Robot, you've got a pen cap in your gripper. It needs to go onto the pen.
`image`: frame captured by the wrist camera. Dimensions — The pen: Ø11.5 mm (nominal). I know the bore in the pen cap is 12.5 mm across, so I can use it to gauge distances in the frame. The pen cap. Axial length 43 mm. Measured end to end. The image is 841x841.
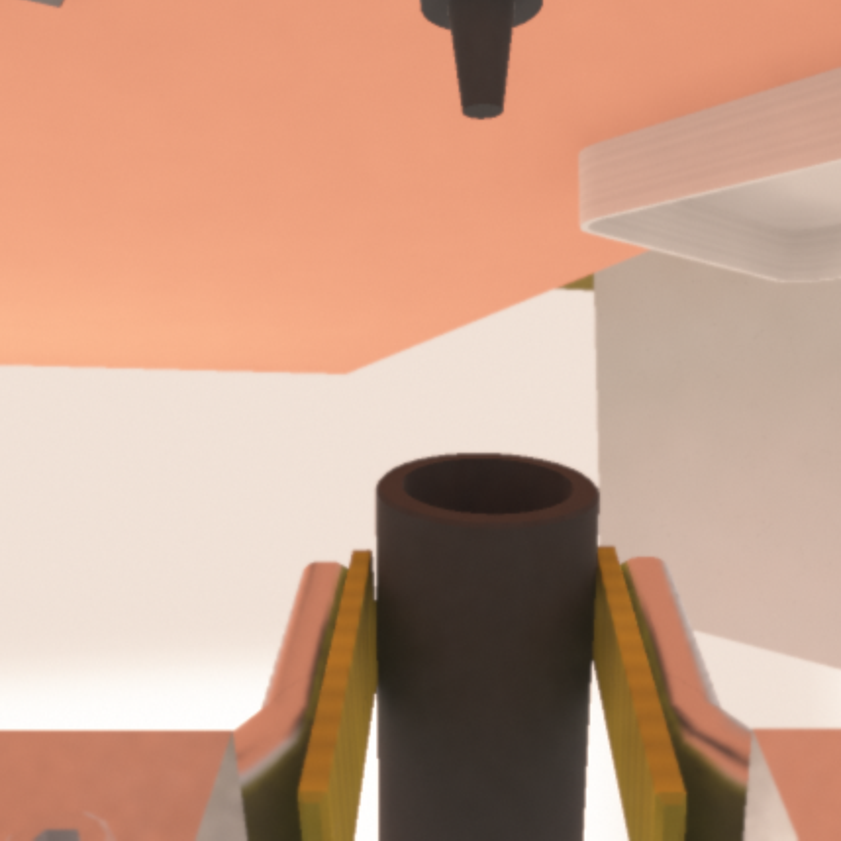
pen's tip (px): [482, 111]
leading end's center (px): [487, 483]
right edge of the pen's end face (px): [503, 111]
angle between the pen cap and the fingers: 83°
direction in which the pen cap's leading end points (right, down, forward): [0.00, -0.98, -0.21]
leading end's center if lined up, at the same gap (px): [487, 482]
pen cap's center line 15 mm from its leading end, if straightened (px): [489, 695]
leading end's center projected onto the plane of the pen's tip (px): [482, 79]
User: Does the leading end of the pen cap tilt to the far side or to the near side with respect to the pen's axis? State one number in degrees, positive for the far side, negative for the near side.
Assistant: -18
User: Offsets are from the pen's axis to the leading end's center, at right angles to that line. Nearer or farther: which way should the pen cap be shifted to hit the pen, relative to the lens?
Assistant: Farther
